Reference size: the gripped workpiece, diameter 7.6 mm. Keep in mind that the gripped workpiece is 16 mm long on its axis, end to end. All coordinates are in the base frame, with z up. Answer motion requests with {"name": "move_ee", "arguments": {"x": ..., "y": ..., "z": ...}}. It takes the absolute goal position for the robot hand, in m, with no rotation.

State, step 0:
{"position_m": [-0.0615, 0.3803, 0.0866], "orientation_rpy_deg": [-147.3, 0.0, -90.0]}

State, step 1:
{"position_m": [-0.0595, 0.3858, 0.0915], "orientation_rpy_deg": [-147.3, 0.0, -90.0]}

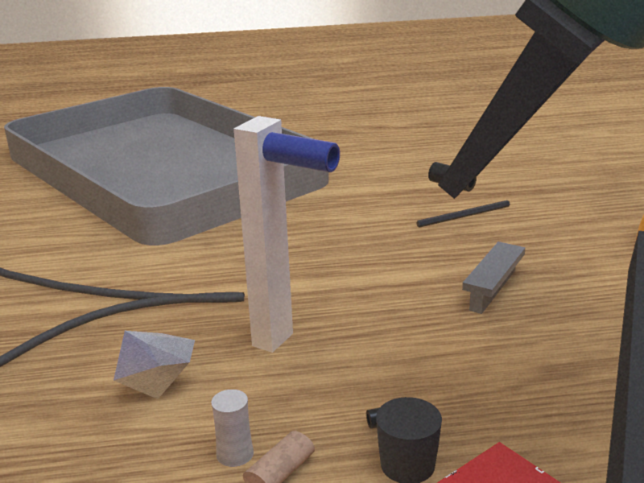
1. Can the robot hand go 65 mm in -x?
{"name": "move_ee", "arguments": {"x": -0.1245, "y": 0.3858, "z": 0.0915}}
